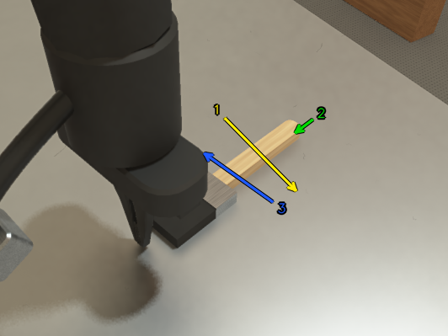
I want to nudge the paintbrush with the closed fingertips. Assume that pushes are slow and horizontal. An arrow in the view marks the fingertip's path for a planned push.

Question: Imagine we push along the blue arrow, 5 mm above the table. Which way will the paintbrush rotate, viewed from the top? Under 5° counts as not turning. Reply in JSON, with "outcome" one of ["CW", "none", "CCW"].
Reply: {"outcome": "CCW"}
